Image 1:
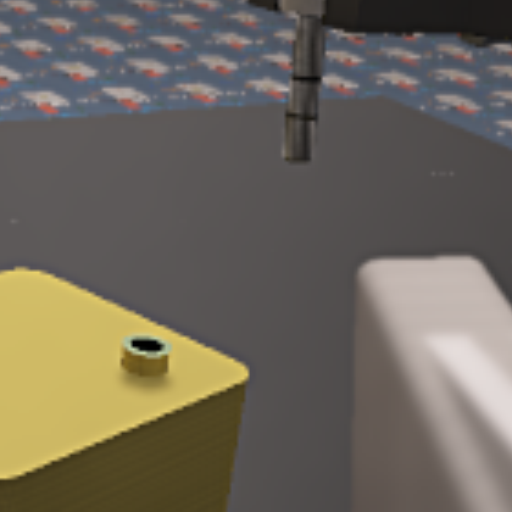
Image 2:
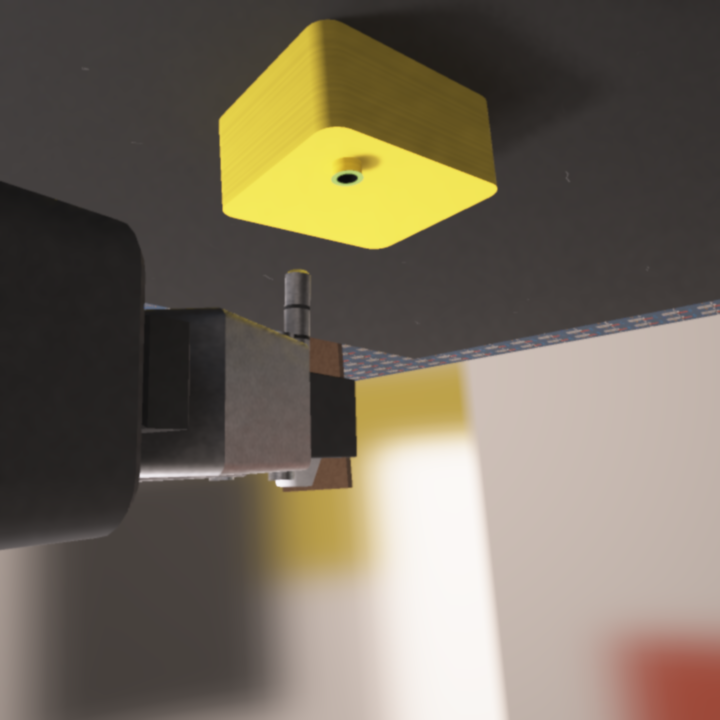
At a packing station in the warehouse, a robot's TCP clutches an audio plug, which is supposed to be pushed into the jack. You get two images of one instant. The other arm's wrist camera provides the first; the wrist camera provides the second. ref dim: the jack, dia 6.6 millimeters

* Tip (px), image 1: x=297, y=161
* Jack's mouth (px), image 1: x=147, y=345
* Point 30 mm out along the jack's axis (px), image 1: x=166, y=202
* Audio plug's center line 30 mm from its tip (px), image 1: x=312, y=11
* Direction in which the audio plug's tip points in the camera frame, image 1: [-0.07, 0.97, 0.21]
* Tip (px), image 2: x=298, y=271
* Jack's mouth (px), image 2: x=347, y=178
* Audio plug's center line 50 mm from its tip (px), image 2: x=294, y=472
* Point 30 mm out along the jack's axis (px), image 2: x=354, y=273
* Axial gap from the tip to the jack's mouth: 37 mm
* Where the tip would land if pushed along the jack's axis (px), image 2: x=289, y=137
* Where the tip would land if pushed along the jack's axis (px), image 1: x=269, y=331
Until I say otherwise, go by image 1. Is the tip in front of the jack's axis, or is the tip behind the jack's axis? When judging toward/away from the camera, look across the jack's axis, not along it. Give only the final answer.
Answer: Behind
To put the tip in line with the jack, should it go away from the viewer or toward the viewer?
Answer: Toward
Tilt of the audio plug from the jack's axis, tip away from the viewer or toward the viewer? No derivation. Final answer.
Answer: Toward
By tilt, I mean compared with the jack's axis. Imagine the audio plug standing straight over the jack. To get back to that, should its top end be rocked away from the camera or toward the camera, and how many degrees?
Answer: Toward the camera, 4.4 degrees.
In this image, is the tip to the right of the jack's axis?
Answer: Yes
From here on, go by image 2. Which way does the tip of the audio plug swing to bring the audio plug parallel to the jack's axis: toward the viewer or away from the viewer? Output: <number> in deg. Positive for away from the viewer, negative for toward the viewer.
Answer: 2.8
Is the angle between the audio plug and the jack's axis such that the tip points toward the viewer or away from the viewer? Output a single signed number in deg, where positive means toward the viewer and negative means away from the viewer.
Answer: 2.8
